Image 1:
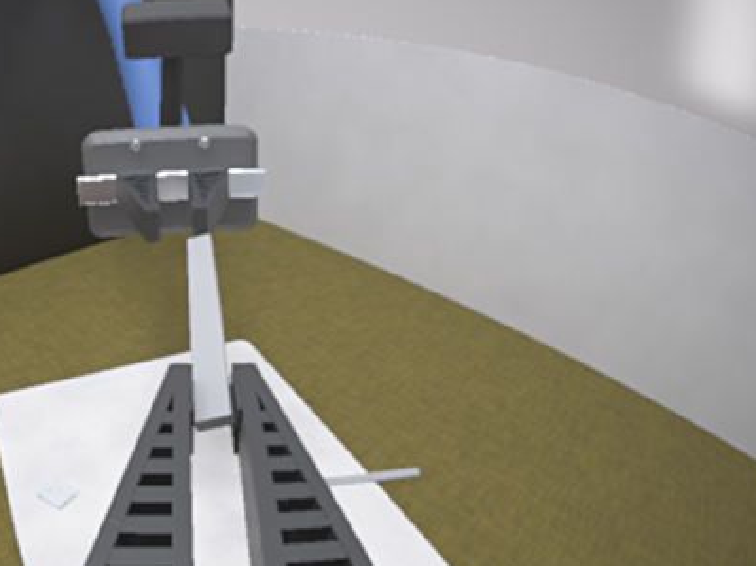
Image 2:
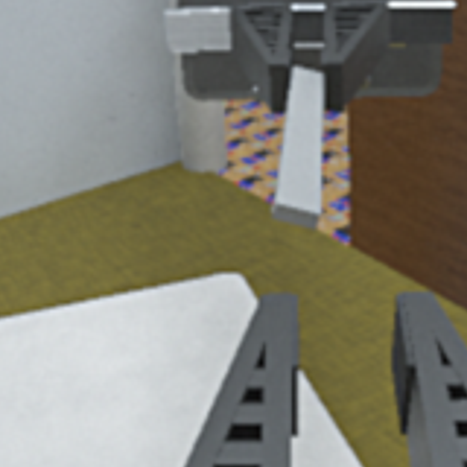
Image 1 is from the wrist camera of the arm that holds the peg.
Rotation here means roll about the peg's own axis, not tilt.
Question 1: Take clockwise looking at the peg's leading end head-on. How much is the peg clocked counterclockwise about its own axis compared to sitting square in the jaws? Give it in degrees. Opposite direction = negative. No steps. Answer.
-17
